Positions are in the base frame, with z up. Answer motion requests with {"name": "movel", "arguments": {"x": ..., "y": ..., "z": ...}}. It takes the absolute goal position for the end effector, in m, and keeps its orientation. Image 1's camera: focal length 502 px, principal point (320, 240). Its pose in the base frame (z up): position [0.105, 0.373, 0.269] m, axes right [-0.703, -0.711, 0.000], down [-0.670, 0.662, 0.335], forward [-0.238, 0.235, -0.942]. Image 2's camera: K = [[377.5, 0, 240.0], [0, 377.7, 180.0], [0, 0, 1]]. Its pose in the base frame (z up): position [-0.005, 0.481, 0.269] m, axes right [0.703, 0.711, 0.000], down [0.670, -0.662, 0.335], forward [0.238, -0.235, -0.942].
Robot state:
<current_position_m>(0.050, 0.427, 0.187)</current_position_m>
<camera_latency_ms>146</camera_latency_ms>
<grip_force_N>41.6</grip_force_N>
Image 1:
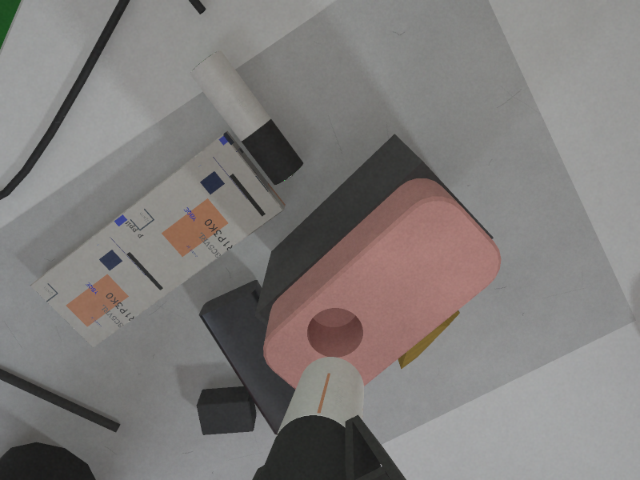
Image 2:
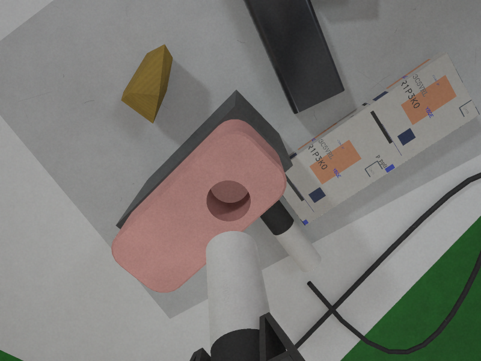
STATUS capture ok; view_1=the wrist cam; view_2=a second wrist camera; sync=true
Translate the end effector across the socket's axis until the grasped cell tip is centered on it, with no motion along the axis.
{"name": "movel", "arguments": {"x": 0.046, "y": 0.428, "z": 0.187}}

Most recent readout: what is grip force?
41.6 N
